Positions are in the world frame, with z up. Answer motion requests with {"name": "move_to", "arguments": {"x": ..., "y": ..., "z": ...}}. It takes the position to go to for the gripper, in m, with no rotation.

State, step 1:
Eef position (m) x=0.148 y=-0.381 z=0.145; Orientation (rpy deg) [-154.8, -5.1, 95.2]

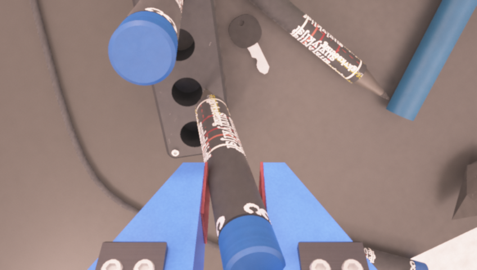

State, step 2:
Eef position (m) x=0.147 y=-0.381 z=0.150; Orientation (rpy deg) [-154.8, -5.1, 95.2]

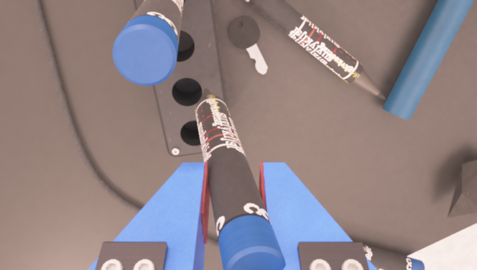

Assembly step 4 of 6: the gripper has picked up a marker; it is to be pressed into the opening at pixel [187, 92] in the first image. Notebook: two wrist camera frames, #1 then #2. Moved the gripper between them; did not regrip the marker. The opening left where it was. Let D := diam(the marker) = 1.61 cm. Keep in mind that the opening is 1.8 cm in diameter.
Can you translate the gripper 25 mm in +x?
{"name": "move_to", "arguments": {"x": 0.172, "y": -0.381, "z": 0.150}}
